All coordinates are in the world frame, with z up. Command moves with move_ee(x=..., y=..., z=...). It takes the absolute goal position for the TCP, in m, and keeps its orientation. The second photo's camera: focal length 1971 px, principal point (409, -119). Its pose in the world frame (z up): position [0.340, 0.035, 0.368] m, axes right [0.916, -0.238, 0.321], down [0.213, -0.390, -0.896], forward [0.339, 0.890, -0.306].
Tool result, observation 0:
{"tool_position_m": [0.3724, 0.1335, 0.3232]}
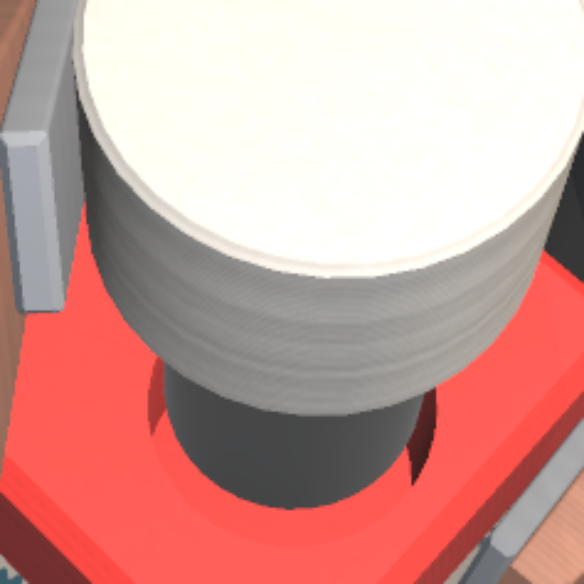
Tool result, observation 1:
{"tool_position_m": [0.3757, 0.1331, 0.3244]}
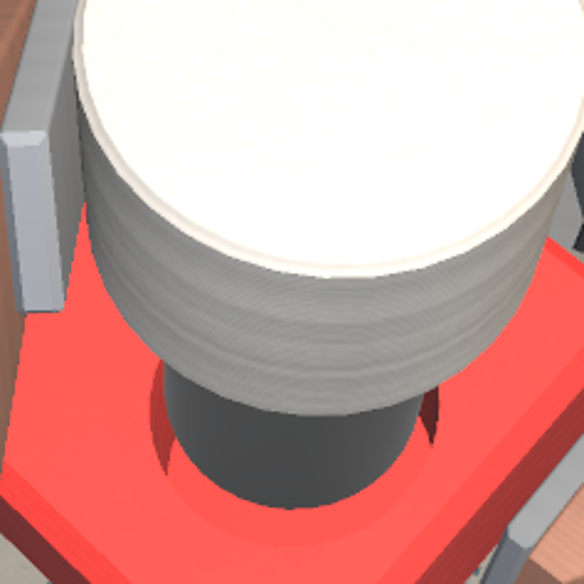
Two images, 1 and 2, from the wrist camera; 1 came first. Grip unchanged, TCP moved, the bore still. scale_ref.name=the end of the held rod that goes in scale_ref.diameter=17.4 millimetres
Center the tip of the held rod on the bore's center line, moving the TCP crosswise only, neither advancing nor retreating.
move_ee(x=0.3758, y=0.1327, z=0.3242)

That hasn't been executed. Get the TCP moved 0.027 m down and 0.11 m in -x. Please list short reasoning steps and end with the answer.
Now at [0.3757, 0.1331, 0.3244]
Move by [-0.1100, 0.0000, -0.0270]
x: 0.3757 - 0.1100 = 0.2657
y: 0.1331 + 0.0000 = 0.1331
z: 0.3244 - 0.0270 = 0.2974
So: move_ee(x=0.2657, y=0.1331, z=0.2974)
